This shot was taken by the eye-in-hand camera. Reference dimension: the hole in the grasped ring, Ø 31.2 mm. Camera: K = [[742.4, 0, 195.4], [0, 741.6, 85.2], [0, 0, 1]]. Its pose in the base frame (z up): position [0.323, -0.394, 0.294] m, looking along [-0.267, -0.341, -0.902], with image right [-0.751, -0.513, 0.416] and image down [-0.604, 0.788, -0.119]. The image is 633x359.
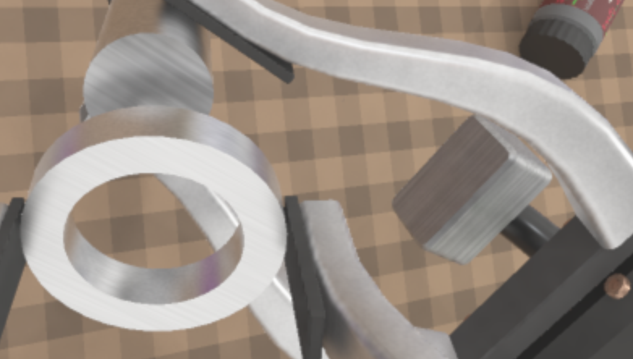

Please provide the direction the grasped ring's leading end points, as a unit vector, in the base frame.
[0.10, -0.71, -0.69]

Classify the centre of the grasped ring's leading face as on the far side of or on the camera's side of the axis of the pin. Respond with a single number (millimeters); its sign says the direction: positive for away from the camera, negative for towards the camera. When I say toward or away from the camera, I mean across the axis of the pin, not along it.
20.5

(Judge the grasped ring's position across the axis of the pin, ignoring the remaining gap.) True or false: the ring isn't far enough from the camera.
False

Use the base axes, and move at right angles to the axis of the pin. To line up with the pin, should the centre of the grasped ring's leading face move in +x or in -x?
+x

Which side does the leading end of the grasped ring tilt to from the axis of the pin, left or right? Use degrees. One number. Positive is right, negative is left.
-1

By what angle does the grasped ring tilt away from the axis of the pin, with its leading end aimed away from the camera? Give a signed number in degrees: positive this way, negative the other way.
-9

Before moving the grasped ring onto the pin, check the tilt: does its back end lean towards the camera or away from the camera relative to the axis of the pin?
away

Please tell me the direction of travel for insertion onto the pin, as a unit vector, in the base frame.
[0.00, -0.63, -0.78]
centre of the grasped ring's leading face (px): (156, 208)
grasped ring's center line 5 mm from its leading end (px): (154, 227)
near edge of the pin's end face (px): (154, 33)
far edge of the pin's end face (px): (142, 151)
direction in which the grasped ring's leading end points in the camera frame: [0.00, -0.54, 0.84]
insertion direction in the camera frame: [0.00, -0.40, 0.92]
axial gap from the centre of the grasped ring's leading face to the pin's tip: 4.6 mm
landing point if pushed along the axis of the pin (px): (157, 194)
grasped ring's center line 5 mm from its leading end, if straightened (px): (154, 224)
